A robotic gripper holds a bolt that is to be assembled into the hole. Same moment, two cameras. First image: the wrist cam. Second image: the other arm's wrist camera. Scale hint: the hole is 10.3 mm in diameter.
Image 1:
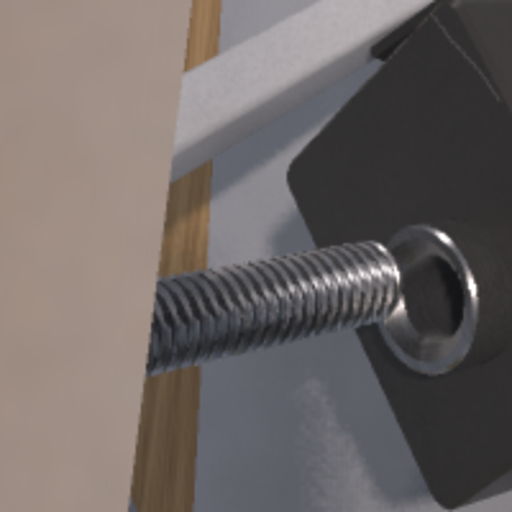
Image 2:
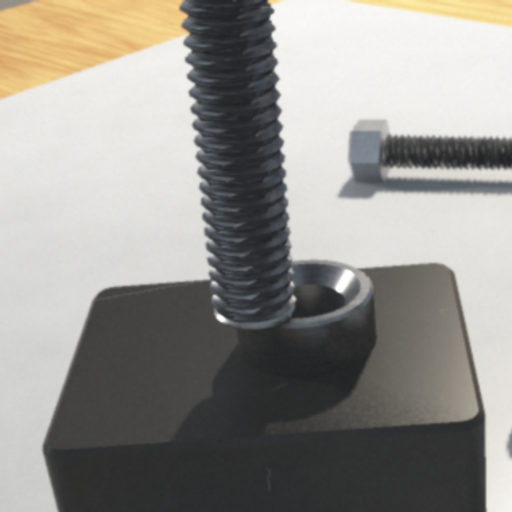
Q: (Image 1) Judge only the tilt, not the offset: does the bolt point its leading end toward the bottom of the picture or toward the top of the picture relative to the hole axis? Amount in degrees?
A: 1 deg up
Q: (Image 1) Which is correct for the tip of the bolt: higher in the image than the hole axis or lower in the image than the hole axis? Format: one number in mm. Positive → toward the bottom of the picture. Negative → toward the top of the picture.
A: -3
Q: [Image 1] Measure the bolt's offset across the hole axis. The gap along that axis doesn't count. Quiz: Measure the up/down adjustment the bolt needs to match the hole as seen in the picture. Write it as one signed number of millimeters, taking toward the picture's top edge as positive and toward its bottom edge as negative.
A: -3 mm
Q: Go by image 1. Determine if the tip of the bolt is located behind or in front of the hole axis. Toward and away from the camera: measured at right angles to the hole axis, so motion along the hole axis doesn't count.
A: Behind
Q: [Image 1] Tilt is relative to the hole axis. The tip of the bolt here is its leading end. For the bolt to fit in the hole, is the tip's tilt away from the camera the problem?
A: Yes
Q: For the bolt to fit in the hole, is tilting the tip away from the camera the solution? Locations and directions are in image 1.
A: No
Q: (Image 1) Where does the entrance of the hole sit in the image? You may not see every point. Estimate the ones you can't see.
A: [420, 300]
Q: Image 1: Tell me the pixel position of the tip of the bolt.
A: [374, 280]
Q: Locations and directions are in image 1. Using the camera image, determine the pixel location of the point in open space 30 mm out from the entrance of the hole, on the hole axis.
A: [211, 340]
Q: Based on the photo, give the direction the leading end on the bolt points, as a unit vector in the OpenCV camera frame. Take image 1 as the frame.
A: [0.69, -0.05, 0.72]
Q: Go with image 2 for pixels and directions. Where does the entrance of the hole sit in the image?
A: [302, 289]
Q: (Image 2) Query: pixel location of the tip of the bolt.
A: [254, 311]
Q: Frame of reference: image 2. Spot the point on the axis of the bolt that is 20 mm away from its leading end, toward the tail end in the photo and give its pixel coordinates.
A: [240, 151]
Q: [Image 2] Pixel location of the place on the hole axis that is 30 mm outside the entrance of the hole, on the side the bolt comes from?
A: [277, 47]
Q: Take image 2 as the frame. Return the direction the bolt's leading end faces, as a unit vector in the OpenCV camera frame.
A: [0.05, 0.86, 0.51]
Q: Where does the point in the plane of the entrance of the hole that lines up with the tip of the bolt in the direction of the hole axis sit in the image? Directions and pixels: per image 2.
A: [254, 313]
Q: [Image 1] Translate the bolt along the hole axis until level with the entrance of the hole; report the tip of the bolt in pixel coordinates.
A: [376, 280]
